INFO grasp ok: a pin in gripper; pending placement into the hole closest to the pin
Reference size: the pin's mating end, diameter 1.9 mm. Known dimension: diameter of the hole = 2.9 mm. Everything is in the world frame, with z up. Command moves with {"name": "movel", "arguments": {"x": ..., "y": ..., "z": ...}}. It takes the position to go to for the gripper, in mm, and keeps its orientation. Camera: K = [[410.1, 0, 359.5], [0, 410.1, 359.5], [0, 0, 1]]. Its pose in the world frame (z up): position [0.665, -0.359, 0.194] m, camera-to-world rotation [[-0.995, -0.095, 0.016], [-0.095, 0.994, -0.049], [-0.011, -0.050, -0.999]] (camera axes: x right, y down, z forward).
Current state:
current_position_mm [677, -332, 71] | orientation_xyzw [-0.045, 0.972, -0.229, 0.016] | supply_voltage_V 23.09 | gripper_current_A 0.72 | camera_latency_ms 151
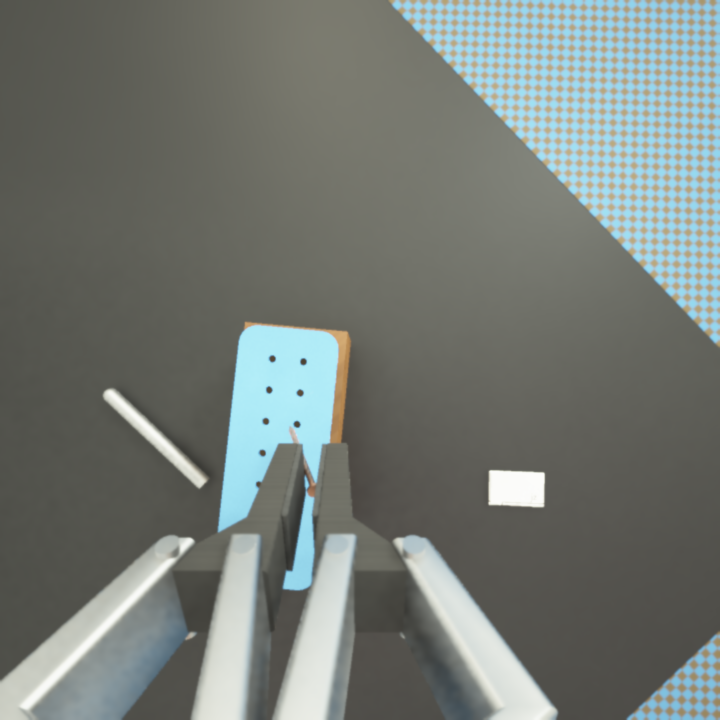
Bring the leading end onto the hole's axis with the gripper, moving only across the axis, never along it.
{"name": "movel", "arguments": {"x": 676, "y": -332, "z": 71}}
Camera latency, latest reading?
151 ms
